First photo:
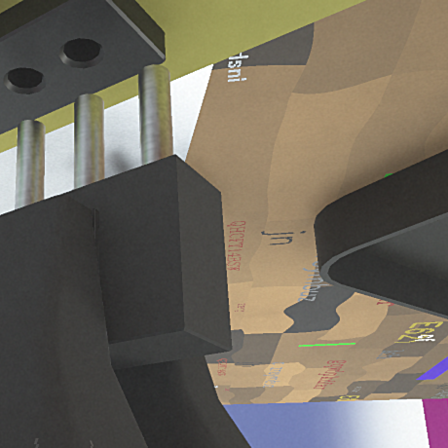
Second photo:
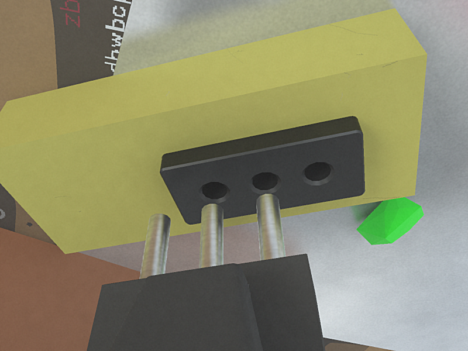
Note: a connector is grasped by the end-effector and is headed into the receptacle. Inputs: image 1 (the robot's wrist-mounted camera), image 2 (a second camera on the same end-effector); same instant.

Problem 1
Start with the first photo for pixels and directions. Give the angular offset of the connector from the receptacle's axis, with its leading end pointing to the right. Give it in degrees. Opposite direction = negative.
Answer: 0
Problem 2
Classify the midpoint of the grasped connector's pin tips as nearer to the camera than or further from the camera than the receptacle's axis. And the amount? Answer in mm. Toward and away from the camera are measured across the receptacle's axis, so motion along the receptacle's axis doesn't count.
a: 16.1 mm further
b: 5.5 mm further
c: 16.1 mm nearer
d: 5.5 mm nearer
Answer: d
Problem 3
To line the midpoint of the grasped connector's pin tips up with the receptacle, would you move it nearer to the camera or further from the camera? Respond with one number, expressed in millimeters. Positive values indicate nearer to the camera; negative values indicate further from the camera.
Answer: -5.5
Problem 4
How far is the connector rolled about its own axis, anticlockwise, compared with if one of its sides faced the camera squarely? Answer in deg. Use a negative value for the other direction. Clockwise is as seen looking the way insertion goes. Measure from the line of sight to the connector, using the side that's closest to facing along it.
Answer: 36
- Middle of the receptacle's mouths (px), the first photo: (24, 81)
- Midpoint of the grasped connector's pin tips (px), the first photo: (88, 102)
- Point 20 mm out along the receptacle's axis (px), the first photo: (21, 187)
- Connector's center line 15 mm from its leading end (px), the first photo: (89, 187)
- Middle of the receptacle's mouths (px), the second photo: (265, 183)
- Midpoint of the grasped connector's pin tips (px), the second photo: (212, 211)
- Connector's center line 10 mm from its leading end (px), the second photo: (211, 249)
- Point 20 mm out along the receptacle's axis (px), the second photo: (272, 257)
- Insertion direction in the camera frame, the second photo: [-0.01, -0.70, 0.71]
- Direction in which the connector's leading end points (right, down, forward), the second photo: [-0.01, -0.70, 0.71]
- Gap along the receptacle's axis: 7.6 mm
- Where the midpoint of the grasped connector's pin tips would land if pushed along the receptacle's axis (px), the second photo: (213, 185)
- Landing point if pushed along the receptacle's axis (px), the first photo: (88, 62)
